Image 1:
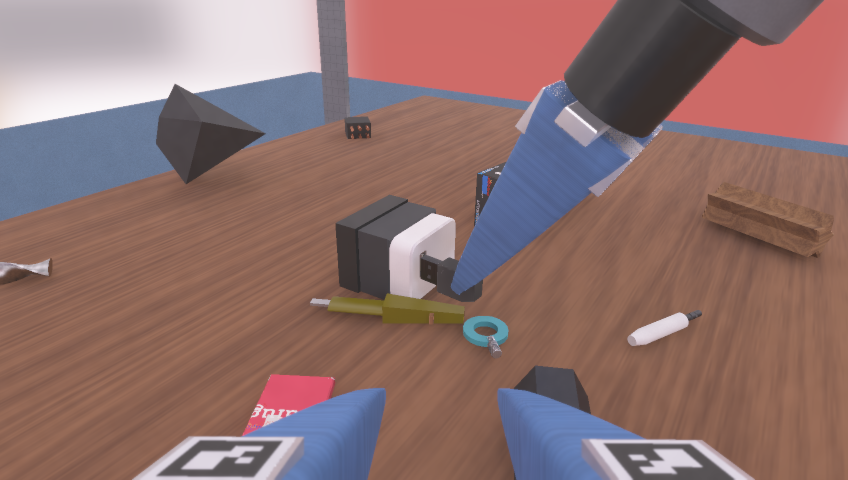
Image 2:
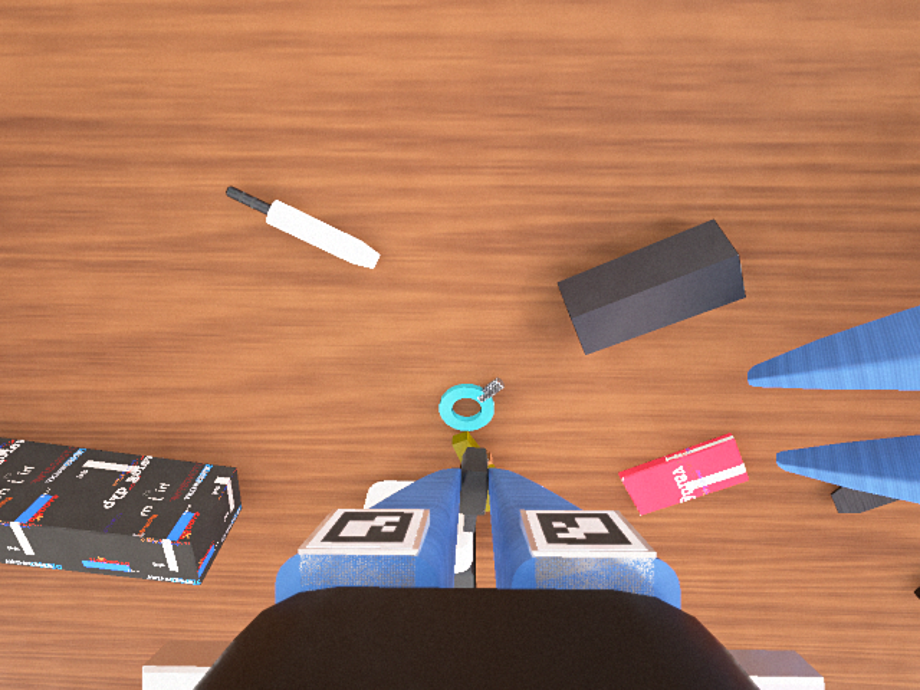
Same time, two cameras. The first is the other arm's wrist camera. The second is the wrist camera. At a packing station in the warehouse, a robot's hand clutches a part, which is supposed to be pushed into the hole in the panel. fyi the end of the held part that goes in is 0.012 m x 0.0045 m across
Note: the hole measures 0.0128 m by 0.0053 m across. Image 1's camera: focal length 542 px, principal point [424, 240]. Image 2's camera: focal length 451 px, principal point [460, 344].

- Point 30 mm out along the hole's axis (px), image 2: [442, 466]
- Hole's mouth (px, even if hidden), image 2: [445, 519]
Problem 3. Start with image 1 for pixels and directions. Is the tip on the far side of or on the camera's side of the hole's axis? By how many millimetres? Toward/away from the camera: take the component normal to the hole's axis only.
10.7 mm to the camera's side
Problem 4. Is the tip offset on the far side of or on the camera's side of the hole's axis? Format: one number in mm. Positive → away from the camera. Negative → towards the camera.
-10.7
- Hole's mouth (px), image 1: [422, 264]
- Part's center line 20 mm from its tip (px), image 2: [473, 483]
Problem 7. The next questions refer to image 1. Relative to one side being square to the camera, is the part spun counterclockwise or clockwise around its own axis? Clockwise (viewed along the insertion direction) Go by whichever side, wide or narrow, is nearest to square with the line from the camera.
Counterclockwise
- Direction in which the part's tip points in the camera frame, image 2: [-0.07, 0.86, 0.50]
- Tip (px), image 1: [422, 266]
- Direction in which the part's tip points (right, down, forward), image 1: [-0.79, -0.28, 0.54]
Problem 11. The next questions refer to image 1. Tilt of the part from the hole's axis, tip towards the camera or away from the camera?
Away
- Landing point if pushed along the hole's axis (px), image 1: [412, 263]
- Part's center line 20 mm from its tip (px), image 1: [456, 279]
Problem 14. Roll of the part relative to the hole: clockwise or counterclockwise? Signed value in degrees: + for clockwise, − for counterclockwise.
0
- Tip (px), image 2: [469, 519]
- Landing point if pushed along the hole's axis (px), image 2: [469, 529]
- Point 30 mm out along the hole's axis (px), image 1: [474, 280]
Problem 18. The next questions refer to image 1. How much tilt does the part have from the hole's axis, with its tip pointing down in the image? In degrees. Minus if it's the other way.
-3
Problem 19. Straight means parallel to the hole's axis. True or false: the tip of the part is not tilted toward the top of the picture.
False
